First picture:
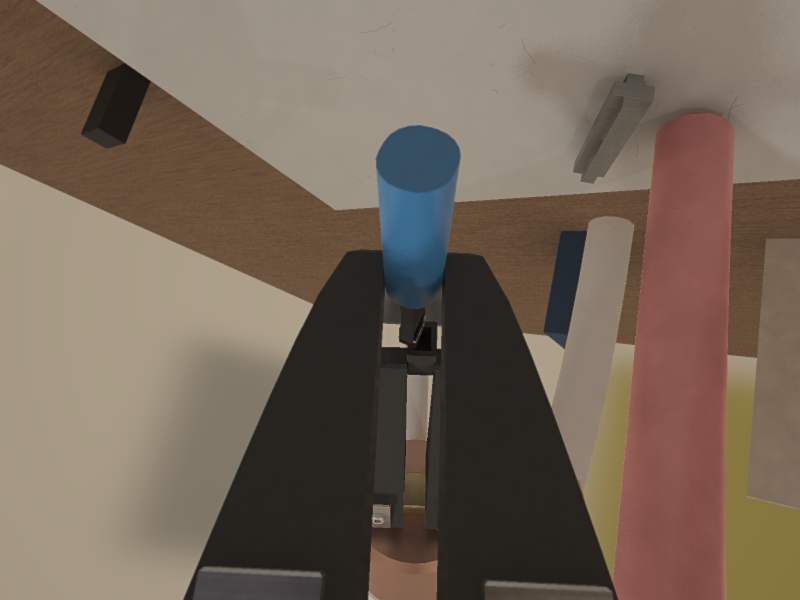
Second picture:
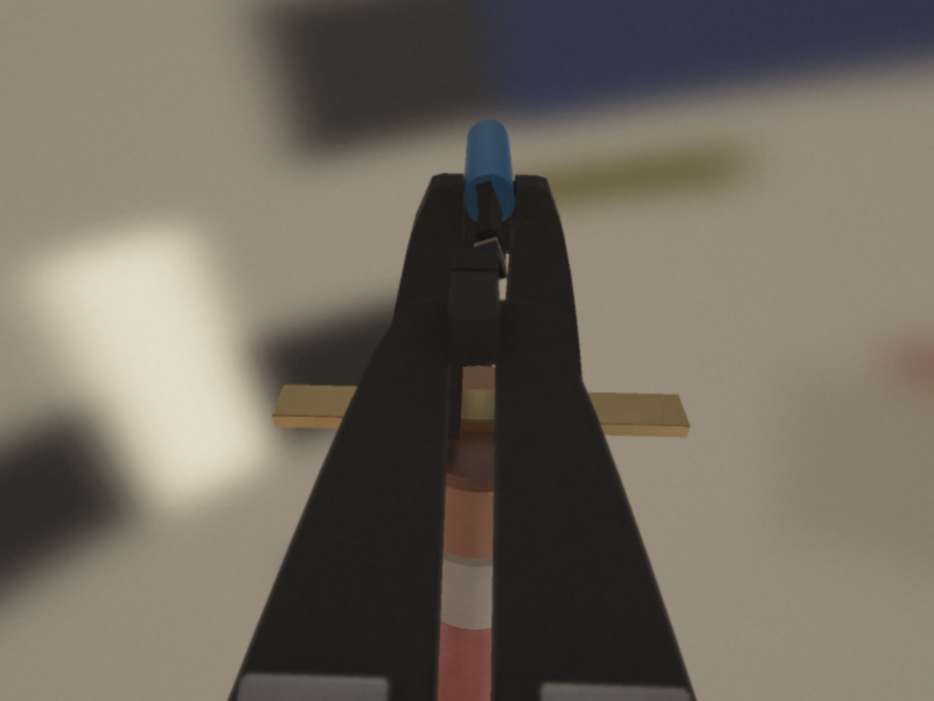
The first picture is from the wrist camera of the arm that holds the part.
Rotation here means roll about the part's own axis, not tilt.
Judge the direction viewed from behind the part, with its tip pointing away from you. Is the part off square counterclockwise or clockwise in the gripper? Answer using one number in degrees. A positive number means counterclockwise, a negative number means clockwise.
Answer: -21
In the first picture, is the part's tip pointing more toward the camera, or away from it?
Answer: away
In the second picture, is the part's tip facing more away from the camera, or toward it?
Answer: toward
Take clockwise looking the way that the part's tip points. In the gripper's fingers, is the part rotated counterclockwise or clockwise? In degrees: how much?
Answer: clockwise, 21°
